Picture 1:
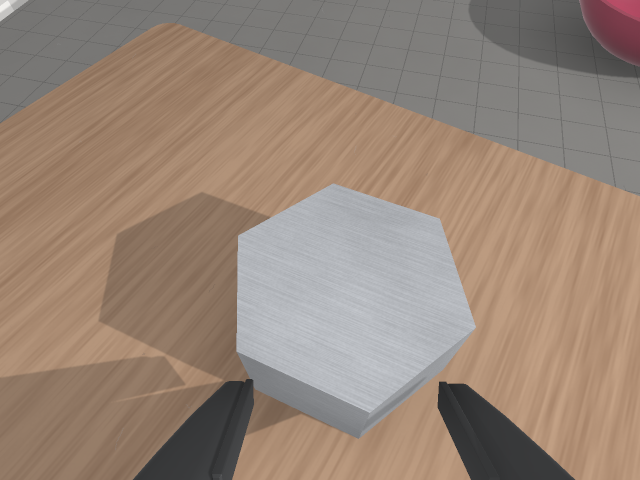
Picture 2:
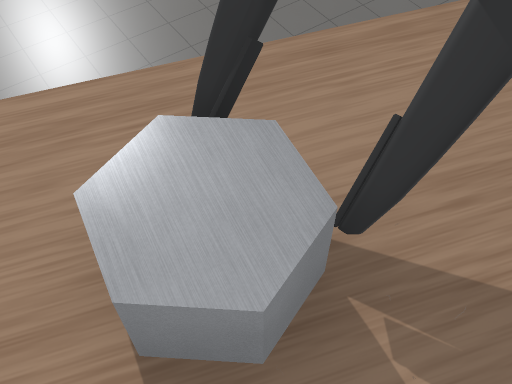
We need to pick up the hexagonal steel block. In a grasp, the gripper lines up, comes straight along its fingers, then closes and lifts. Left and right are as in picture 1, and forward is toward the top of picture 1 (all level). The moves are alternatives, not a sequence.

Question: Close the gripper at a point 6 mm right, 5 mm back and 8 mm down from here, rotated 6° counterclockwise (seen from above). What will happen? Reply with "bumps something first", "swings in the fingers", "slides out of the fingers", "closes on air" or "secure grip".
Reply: slides out of the fingers

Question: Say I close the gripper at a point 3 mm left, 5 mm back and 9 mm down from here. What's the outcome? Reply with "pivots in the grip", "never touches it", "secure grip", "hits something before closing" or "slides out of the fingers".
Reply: slides out of the fingers
